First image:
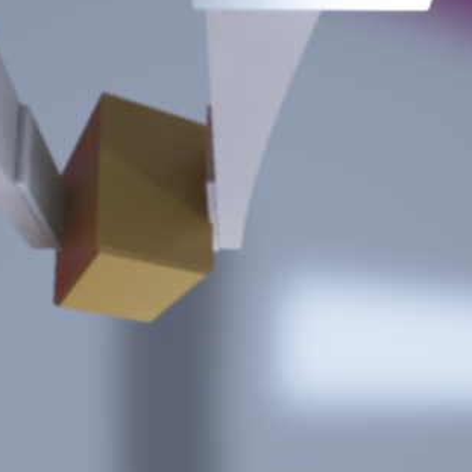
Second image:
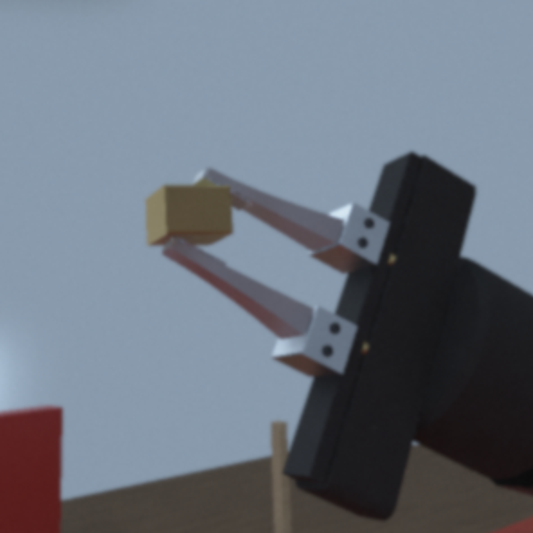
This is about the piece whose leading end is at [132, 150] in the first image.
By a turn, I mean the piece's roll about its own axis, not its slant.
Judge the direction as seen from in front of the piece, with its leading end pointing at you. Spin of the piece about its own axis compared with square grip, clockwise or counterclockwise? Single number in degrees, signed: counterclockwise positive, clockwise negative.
27.8
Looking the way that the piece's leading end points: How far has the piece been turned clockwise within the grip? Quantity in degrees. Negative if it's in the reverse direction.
27.8
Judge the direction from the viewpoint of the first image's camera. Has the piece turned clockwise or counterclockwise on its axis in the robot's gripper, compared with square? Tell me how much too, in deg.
Clockwise, 27.8°
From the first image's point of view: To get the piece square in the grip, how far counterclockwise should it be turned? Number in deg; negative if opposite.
27.8
